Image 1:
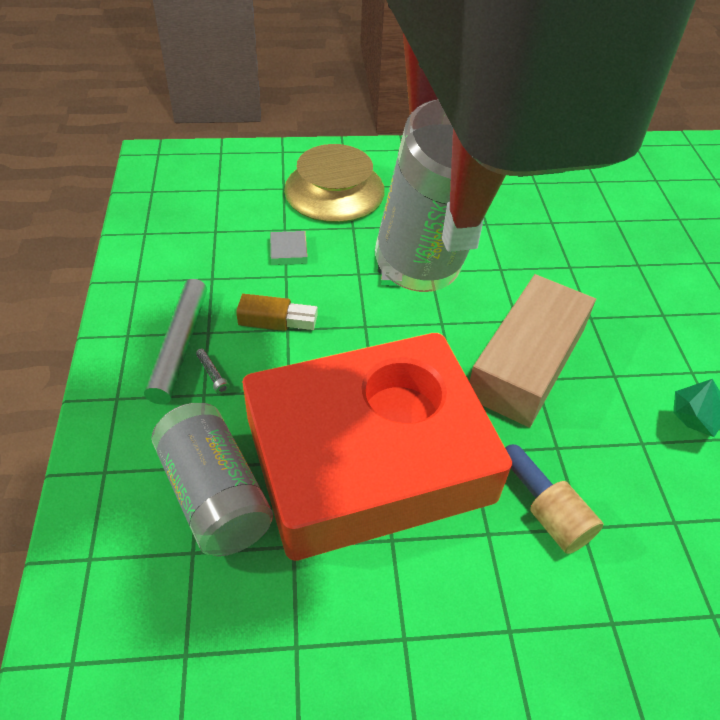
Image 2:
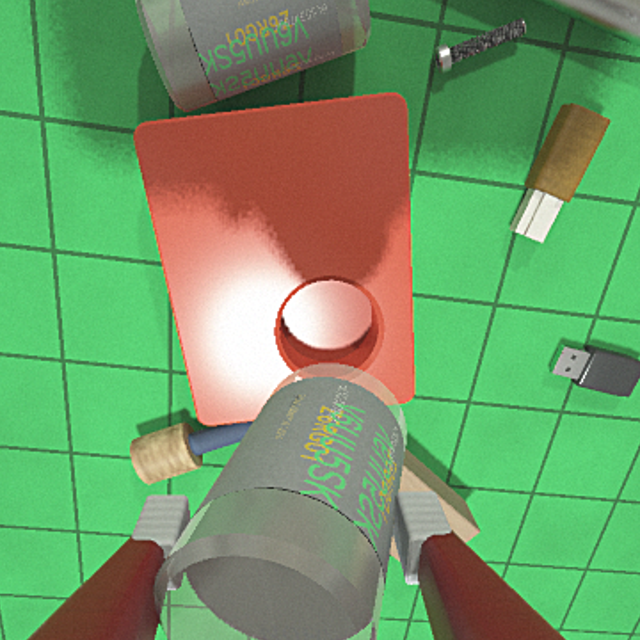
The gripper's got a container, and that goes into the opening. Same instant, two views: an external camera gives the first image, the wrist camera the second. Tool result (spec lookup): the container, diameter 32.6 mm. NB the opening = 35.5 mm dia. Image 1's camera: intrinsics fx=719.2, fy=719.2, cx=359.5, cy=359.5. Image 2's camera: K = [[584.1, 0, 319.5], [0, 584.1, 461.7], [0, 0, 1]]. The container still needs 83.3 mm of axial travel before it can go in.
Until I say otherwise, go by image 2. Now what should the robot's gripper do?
Tilt the container's rear end 14° to the right, pivoting on its leading end. Move the container 3 mm to the right and 3 mm away from the viewer. Then push it straight in.
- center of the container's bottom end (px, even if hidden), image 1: (417,257)
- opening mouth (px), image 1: (404,389)
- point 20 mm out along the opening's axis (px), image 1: (407,360)
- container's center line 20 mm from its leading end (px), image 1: (429,223)
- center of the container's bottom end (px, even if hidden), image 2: (335,427)
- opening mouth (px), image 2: (329,332)
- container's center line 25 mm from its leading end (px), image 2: (312,487)
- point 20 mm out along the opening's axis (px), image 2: (333,350)
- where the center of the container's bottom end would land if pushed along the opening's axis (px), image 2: (318,325)
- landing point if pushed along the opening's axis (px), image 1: (400,396)
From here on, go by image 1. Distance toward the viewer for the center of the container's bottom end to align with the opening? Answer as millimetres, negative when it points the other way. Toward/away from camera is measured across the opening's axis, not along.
-4
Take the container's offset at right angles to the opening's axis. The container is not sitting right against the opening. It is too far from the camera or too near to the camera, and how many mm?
Too near to the camera, by 4 mm.
